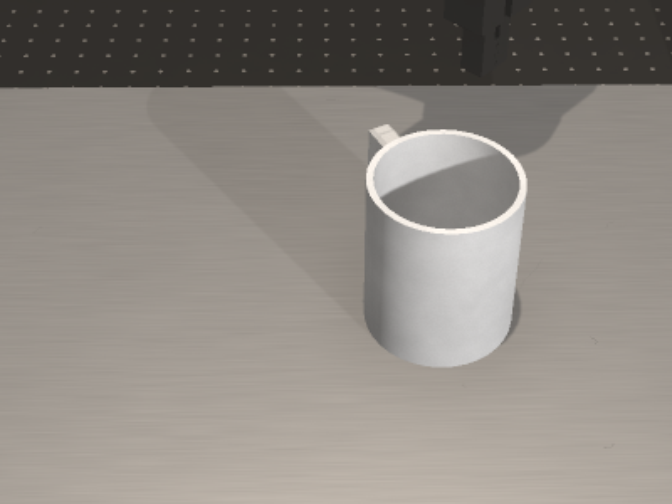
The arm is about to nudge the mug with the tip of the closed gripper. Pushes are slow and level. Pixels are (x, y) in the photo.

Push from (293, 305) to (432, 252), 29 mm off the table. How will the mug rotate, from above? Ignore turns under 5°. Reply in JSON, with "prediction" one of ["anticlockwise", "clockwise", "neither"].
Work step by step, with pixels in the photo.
In the photo, it goes mostly right.
The center of mass is at (434, 250). Projected to the push's height, it's at (434, 264).
The push's line passes above the center of mass.
Pushing right, above the center of mass, turns it clockwise.
Answer: {"prediction": "clockwise"}
